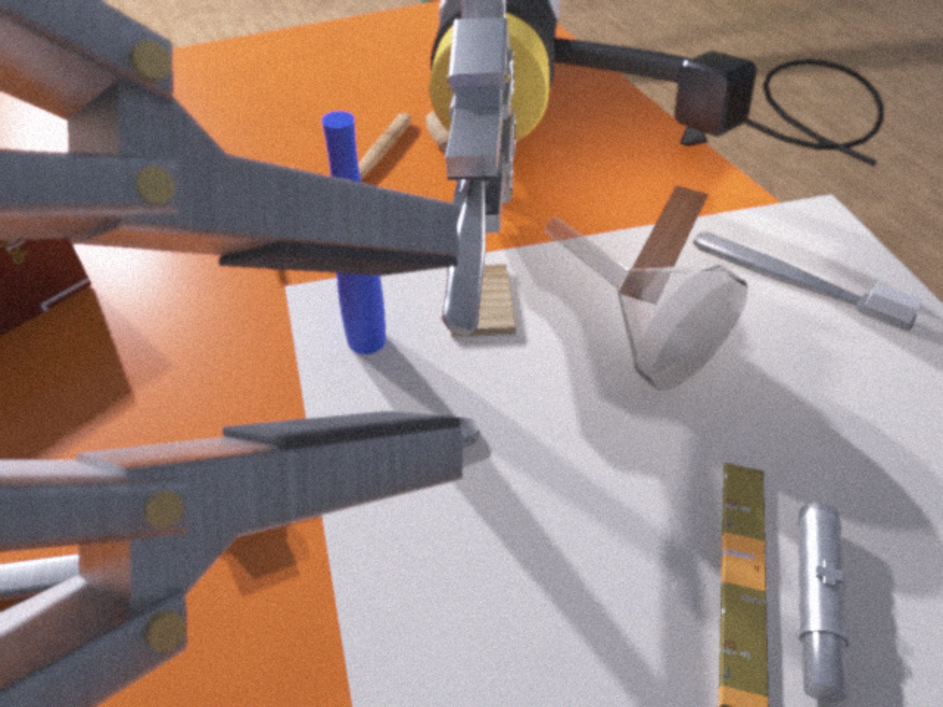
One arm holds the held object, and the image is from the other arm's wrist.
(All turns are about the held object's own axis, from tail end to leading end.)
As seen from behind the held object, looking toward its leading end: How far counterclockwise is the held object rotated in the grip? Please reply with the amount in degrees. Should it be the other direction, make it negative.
22.4

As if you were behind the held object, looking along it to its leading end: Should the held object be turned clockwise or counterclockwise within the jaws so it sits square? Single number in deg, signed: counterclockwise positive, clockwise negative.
-22.4

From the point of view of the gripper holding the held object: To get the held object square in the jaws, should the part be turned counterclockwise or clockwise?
Clockwise
